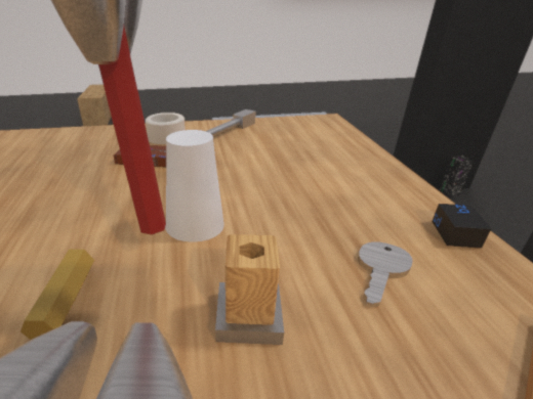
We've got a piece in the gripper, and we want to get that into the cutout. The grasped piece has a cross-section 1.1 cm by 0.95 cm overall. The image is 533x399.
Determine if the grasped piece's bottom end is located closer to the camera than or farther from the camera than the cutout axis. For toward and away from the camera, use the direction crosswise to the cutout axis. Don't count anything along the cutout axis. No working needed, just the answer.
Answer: farther
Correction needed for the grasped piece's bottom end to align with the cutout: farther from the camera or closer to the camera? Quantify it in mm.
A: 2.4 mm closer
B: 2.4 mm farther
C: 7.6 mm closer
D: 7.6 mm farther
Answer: C
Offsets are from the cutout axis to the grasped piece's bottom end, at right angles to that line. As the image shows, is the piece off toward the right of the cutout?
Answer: No
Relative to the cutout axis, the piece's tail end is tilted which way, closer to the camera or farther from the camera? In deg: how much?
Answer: farther, 6°
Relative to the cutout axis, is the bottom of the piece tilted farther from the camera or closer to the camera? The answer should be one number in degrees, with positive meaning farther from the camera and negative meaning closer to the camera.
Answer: -6
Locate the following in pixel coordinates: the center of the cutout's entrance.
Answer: (251, 250)
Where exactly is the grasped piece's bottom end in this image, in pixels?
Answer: (153, 228)
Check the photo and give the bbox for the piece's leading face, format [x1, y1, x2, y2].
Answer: [141, 222, 166, 235]
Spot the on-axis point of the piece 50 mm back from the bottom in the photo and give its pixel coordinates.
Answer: (123, 97)
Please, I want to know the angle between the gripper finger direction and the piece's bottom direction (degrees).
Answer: 7°
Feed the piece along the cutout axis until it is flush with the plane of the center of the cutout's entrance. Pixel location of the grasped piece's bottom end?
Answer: (155, 243)
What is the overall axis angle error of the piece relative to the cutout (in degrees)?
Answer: 8°
